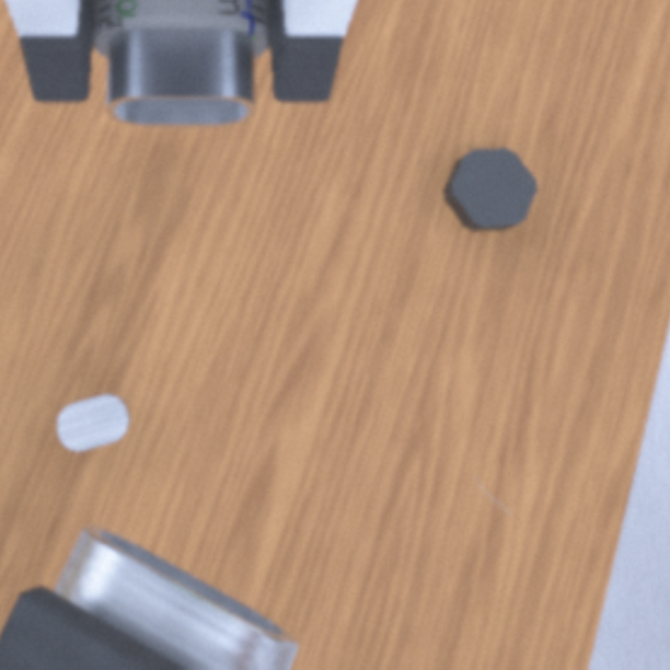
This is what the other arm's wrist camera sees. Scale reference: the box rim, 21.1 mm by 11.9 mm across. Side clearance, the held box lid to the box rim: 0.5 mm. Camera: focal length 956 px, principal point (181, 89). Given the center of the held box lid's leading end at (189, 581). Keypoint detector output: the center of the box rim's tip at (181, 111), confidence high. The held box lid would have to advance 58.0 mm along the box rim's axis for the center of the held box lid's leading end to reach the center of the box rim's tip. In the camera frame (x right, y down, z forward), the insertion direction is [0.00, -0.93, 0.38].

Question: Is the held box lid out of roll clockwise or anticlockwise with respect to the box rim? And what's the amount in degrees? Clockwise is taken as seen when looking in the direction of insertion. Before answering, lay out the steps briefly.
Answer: Across its leading end, its midline runs from (86, 523) to (299, 643)
Matched to the box rim, that would run from (84, 524) to (298, 640)
So it's rolled about 6° anticlockwise
Final answer: 6 deg anticlockwise
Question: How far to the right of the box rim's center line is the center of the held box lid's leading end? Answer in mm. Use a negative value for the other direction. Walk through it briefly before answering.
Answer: Leading end at (189, 581), box rim at (181, 111)
Gap along the axis ≈ 58.0 mm
Pushed straight on, it lands at (188, 86)
Its miss has a component of 6.9 px to the right
Scale that way ≈ 7.37 px/mm
Offset = 6.9 / 7.37 = 0.9 mm
Final answer: 0.9
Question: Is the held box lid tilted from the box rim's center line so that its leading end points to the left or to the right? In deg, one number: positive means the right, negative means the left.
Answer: 26
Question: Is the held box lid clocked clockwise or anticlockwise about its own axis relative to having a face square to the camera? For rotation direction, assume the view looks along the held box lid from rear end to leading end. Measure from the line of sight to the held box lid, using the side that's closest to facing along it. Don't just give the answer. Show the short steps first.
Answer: Across its leading end, its midline runs from (86, 523) to (299, 643)
Square to the camera, that would run from (85, 523) to (299, 641)
So it's rolled about 3° anticlockwise
Final answer: anticlockwise
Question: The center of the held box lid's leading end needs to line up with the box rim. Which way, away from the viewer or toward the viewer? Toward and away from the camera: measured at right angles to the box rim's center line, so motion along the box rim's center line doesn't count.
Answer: away
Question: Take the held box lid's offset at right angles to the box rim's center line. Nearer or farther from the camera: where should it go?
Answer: farther
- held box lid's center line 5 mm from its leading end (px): (169, 628)
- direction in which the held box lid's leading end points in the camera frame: [0.44, -0.84, 0.32]
